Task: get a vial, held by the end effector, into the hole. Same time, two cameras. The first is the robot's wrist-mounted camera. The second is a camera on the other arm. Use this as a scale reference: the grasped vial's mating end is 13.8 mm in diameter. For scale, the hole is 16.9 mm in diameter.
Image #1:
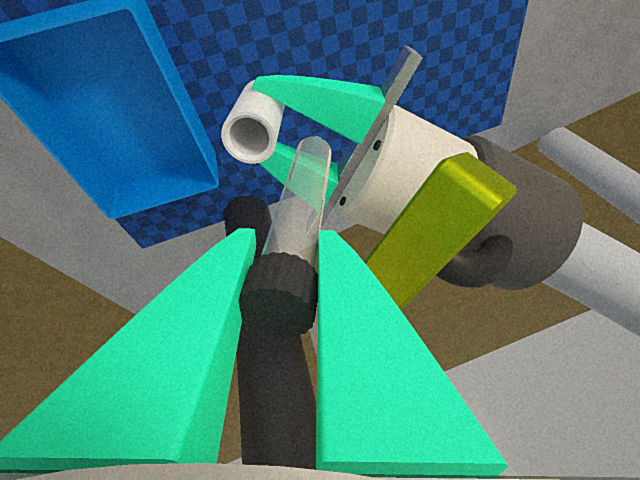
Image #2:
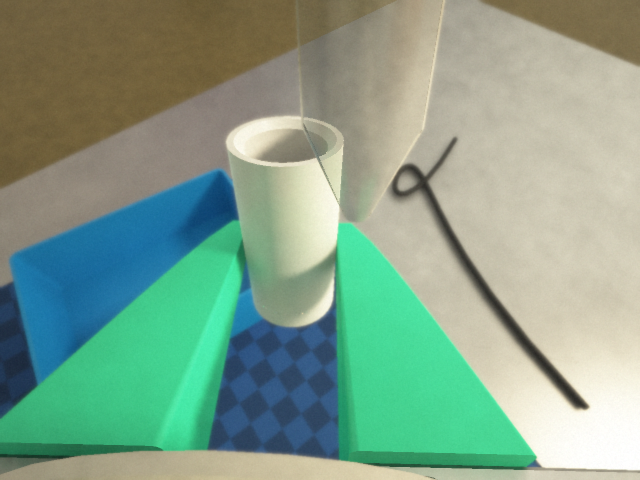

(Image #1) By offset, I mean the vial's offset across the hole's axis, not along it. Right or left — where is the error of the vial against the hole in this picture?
Right
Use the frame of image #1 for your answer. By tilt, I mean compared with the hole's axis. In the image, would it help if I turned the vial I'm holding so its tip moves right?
No
